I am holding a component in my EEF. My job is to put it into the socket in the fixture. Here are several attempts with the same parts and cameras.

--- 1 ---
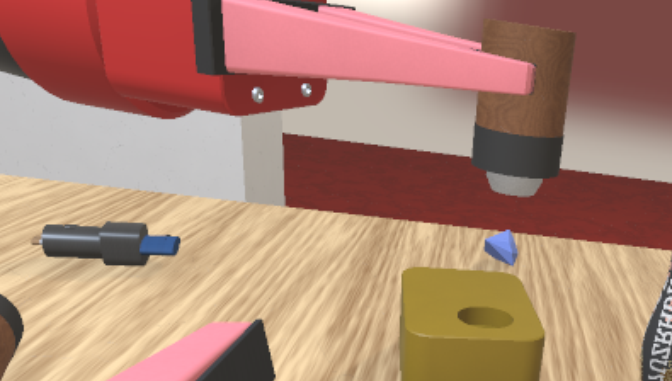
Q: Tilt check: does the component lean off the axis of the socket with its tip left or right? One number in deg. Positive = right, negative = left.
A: 0.0
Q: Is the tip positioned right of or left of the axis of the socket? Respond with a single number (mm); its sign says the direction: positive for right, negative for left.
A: 5.7
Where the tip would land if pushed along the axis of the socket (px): [499, 322]

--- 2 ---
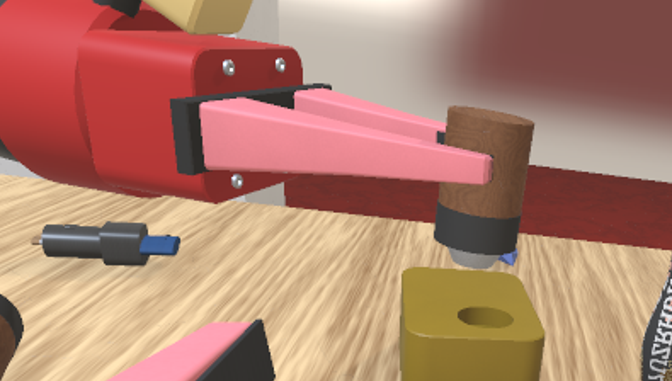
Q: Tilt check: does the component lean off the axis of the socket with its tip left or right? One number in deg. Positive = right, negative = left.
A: -2.5
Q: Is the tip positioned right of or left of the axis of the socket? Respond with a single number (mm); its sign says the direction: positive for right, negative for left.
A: -7.1
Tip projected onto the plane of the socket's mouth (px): [468, 313]
